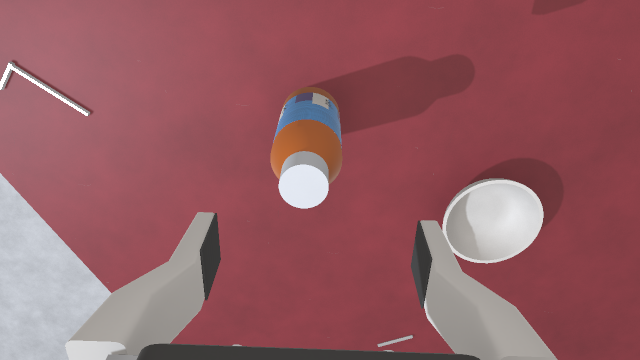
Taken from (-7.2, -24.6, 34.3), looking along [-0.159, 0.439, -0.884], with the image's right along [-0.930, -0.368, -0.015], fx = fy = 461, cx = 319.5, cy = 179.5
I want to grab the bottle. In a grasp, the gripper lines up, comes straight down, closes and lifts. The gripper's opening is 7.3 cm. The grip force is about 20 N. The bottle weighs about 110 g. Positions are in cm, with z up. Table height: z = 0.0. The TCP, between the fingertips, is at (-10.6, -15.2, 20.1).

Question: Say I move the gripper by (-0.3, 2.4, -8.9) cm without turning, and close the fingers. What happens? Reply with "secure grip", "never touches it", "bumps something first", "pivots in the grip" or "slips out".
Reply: secure grip

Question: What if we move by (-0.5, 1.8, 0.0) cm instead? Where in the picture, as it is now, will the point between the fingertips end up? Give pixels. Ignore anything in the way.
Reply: (312, 279)

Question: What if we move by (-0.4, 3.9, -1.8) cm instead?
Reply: (293, 286)
